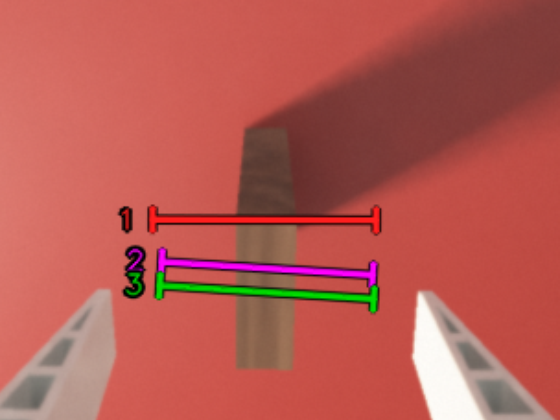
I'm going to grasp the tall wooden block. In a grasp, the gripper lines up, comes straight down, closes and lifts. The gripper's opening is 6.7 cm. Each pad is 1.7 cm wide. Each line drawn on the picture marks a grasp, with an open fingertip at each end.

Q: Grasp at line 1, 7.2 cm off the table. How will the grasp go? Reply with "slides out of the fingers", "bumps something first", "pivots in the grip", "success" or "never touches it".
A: success
